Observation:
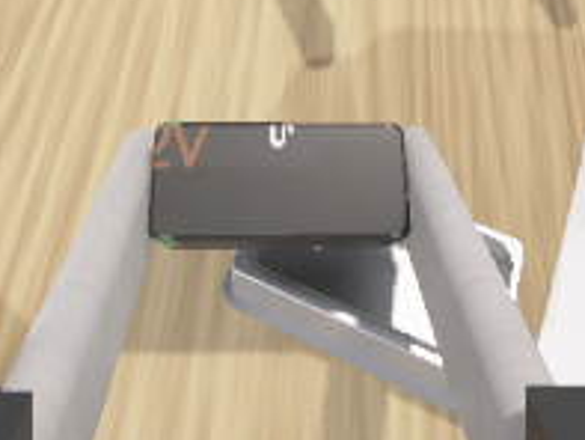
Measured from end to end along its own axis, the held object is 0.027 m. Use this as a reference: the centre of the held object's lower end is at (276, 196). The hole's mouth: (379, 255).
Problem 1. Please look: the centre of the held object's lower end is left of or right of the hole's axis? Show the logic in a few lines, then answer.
Lower end at (276, 196), hole at (379, 255)
Gap along the axis ≈ 3.9 mm
Pushed straight in, it lands at (276, 204)
Its miss has a component of 109.8 px left
Scale that way ≈ 4.96 px/mm
Offset = 109.8 / 4.96 = 22.1 mm
So: Left

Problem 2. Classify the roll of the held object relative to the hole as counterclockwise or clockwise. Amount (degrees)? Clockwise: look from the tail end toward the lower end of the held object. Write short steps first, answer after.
Across its lower end, its midline runs from (170, 196) to (382, 196)
Matched to the hole, that would run from (181, 152) to (376, 243)
So it's rolled about 23° counterclockwise
So: 23 deg counterclockwise

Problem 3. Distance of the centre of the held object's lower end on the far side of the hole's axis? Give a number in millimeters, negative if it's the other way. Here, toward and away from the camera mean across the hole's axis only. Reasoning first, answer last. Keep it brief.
Lower end at (276, 196), hole at (379, 255)
Gap along the axis ≈ 3.9 mm
Pushed straight in, it lands at (276, 204)
Its miss has a component of 26.9 px farther from the camera
Scale that way ≈ 5.14 px/mm
Offset = 26.9 / 5.14 = 5.2 mm
So: 5.2

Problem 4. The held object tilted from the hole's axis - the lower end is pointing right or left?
Left

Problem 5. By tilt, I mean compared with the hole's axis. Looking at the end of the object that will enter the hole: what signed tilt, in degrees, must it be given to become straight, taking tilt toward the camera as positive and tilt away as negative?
15°

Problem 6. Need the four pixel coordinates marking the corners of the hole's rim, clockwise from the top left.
(290, 162), (505, 252), (484, 364), (251, 257)

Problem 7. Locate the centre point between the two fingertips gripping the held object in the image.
(278, 175)

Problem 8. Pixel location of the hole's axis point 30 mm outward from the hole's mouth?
(397, 195)

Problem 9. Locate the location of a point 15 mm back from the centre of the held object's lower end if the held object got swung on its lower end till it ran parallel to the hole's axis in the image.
(277, 165)
